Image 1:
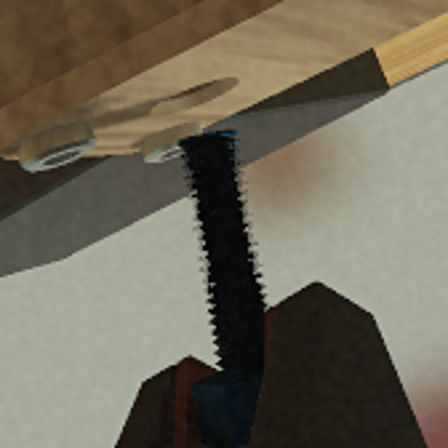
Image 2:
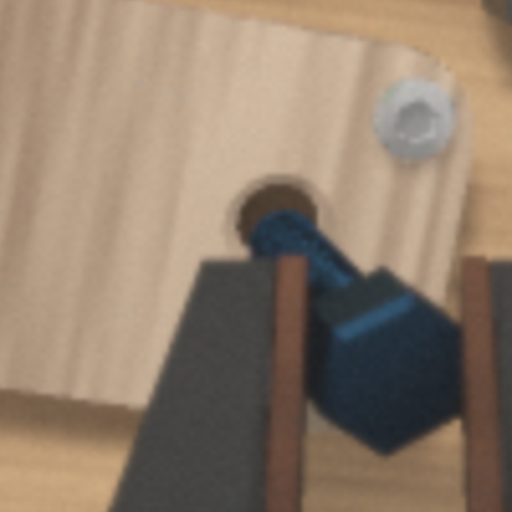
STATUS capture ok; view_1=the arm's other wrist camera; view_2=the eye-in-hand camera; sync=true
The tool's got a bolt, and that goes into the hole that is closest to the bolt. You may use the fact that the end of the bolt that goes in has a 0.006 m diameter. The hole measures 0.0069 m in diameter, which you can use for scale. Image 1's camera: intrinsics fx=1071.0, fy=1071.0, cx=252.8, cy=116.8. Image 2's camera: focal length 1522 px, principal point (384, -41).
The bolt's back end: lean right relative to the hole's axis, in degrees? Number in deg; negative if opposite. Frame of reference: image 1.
-11

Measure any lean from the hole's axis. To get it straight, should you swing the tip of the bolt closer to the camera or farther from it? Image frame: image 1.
farther

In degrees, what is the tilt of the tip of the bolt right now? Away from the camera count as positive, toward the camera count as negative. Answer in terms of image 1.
-5°
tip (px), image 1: (206, 135)
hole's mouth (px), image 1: (194, 97)
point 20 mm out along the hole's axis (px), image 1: (272, 298)
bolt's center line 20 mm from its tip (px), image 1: (245, 349)
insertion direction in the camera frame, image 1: [-0.36, -0.92, 0.16]
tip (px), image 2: (282, 244)
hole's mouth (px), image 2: (279, 228)
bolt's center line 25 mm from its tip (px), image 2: (385, 361)
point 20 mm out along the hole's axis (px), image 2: (296, 303)
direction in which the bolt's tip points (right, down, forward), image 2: [-0.32, -0.12, 0.94]
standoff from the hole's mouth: 3.8 mm
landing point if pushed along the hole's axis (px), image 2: (279, 231)
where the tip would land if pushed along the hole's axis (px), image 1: (192, 97)

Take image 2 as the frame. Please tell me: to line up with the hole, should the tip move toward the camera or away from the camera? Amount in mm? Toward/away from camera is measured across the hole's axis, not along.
toward, 0.3 mm
